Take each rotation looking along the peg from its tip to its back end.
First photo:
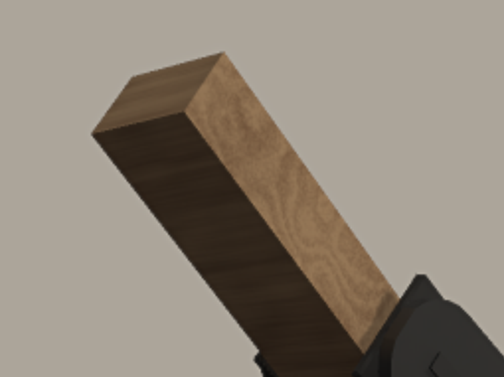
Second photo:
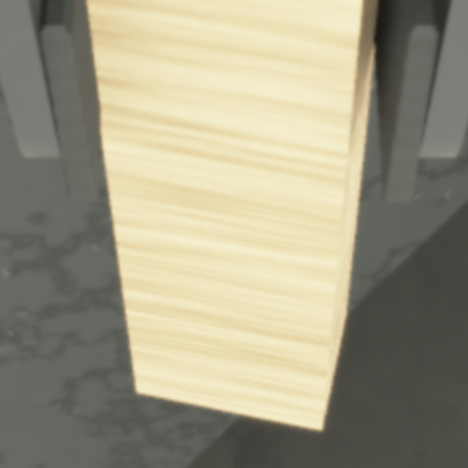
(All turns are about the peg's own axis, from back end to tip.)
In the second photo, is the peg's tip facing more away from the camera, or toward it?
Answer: away
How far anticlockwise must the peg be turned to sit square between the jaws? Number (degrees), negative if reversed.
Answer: -12.6
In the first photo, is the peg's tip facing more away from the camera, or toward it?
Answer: toward
